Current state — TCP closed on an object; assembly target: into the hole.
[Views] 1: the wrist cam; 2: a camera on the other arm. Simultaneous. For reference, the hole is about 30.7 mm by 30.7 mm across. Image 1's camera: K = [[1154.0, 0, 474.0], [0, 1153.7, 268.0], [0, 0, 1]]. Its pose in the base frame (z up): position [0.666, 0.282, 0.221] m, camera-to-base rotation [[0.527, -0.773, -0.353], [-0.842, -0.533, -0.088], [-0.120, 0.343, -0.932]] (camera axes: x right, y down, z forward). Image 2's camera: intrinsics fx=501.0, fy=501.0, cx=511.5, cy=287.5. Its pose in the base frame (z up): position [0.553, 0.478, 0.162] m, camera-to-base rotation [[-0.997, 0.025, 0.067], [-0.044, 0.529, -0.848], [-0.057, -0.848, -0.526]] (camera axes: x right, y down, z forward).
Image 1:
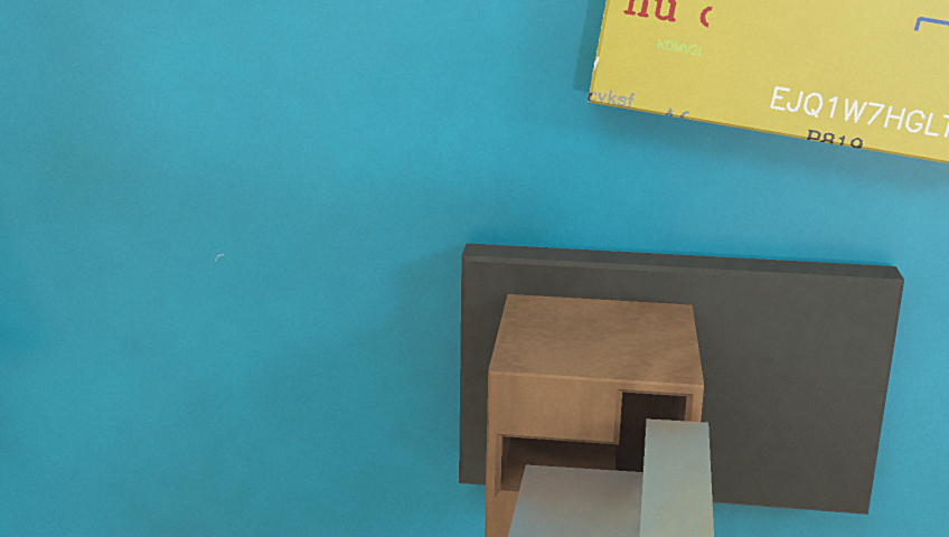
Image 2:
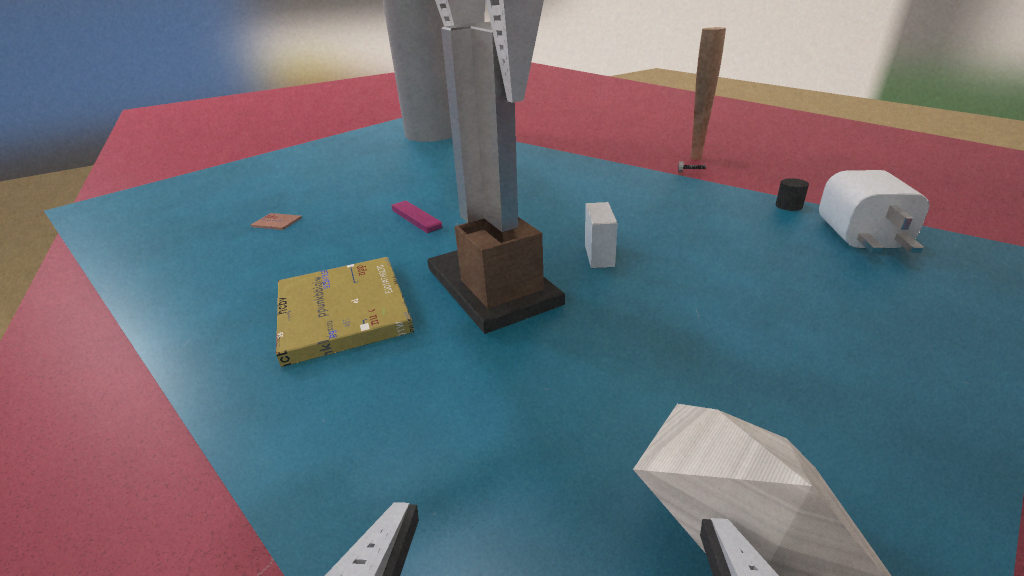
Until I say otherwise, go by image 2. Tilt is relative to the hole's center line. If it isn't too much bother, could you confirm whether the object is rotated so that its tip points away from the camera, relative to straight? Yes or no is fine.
Yes

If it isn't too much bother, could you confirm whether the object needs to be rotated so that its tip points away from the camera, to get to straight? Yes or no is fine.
No

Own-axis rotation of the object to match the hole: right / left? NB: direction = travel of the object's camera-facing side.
Left

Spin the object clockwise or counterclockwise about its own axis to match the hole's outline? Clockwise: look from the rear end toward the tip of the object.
Clockwise

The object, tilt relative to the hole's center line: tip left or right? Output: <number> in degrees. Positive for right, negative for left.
-1

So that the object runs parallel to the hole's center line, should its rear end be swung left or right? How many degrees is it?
1° left

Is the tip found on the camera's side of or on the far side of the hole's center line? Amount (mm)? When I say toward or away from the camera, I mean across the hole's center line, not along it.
4.8 mm to the far side
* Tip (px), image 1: (614, 494)
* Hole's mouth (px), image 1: (589, 473)
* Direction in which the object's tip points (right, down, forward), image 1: [0.16, -0.34, 0.93]
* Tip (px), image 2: (496, 220)
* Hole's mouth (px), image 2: (497, 229)
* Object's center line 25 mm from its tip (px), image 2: (494, 177)
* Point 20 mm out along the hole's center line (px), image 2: (494, 194)
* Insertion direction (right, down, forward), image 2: [0.06, 0.85, 0.53]
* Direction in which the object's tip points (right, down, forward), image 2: [0.03, 0.83, 0.56]
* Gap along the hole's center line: 2.9 mm
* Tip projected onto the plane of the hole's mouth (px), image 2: (496, 225)
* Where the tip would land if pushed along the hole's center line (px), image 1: (614, 485)
